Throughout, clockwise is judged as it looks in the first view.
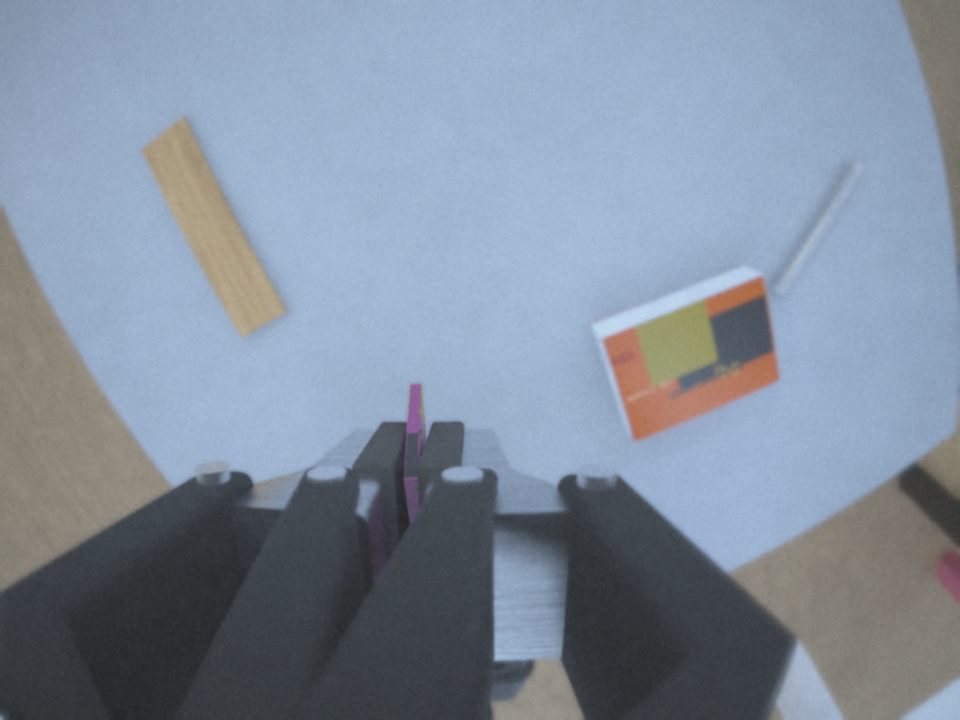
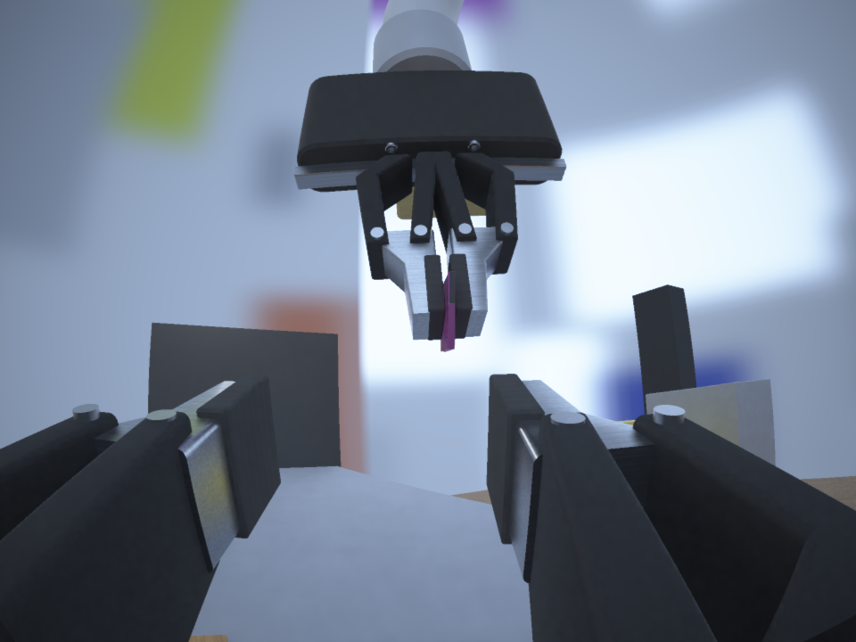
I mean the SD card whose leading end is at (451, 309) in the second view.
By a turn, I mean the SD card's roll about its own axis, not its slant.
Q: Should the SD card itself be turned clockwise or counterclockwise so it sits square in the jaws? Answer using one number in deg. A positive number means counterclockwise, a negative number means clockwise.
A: -4
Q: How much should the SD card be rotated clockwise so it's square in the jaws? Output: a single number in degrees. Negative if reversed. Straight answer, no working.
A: 4
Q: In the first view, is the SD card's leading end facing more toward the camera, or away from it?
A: away
